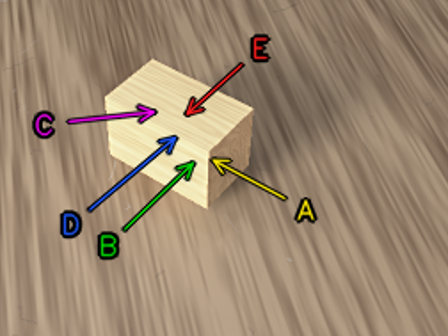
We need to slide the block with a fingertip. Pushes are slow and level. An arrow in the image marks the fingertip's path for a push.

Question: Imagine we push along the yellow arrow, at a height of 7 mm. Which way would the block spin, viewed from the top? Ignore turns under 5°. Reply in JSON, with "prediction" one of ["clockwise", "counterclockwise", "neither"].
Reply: {"prediction": "neither"}
